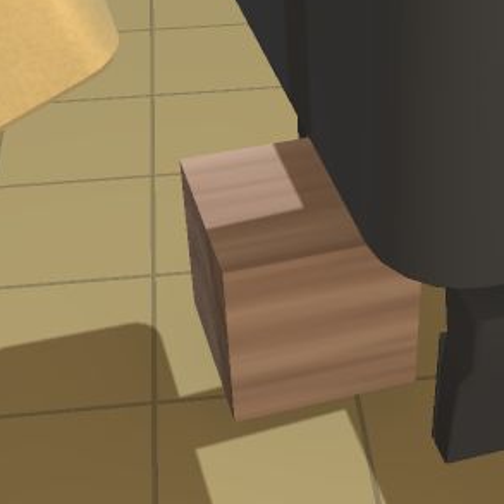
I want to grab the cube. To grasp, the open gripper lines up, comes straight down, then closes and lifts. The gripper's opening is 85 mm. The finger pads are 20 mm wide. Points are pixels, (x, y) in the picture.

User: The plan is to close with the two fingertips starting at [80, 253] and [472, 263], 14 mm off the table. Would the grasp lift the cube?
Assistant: Yes.
